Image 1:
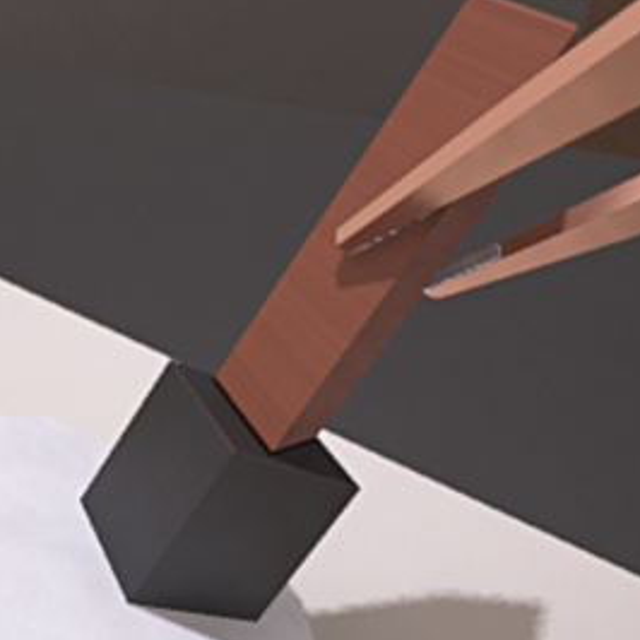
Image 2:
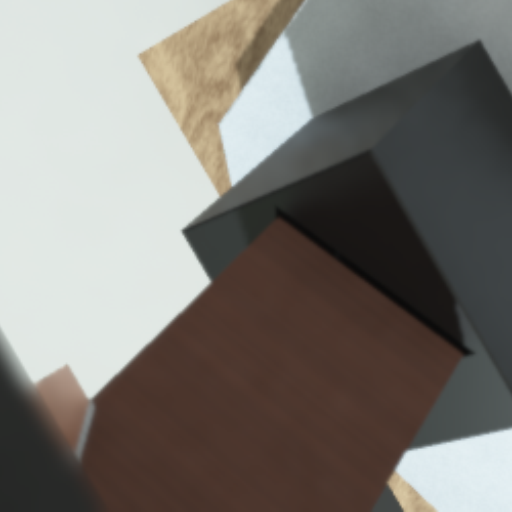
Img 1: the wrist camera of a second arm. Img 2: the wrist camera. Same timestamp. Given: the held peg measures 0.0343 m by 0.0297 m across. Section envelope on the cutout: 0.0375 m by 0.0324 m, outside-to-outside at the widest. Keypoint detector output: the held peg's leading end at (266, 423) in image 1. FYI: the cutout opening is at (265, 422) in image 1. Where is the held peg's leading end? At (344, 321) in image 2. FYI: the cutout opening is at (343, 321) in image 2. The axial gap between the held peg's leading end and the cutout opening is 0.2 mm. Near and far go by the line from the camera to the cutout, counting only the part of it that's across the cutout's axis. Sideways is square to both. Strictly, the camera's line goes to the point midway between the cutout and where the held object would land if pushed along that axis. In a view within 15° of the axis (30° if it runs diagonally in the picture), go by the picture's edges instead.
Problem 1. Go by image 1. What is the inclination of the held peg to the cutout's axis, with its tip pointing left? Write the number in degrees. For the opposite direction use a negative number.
0
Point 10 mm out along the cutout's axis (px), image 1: (285, 394)
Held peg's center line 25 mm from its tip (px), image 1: (318, 350)
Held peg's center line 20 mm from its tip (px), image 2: (287, 393)
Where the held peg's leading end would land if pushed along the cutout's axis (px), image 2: (345, 320)
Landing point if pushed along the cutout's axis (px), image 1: (266, 424)
